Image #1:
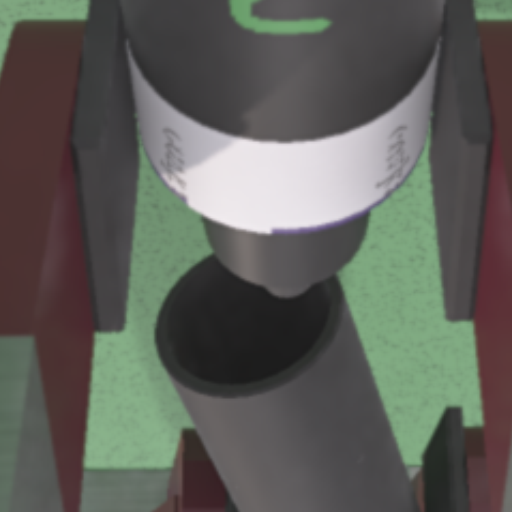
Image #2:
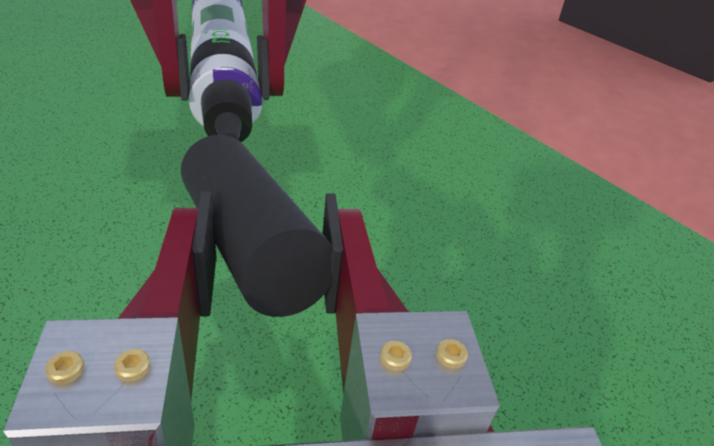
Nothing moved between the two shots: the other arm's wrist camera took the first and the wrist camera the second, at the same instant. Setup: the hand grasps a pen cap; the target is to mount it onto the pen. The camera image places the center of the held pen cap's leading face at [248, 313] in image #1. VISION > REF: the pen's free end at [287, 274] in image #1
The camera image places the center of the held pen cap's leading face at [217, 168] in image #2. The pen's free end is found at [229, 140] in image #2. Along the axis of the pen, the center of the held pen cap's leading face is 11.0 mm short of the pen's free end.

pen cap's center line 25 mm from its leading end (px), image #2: [245, 209]
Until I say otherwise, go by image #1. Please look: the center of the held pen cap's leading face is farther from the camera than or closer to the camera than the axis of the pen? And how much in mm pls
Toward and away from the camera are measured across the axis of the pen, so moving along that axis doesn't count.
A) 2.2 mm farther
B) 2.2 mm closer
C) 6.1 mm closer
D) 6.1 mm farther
A
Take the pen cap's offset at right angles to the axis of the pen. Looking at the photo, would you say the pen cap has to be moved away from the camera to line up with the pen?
No
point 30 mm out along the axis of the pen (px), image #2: [235, 202]
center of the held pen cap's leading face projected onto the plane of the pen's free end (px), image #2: [216, 148]
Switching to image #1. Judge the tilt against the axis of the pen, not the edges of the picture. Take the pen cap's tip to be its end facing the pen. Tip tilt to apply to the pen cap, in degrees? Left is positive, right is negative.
-13°
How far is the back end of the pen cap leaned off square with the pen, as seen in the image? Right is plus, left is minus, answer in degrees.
13°
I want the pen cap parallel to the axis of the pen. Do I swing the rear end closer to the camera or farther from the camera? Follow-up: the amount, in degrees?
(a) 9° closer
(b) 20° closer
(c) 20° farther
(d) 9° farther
d
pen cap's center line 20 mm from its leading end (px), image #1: [297, 425]
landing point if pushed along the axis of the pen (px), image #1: [245, 254]
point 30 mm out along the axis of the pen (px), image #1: [288, 418]
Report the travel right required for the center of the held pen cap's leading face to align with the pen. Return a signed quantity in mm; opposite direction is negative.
3.6
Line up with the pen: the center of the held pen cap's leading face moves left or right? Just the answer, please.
right
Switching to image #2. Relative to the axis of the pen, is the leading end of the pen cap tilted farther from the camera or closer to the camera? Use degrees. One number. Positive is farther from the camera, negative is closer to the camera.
8
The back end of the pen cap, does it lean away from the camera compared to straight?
No
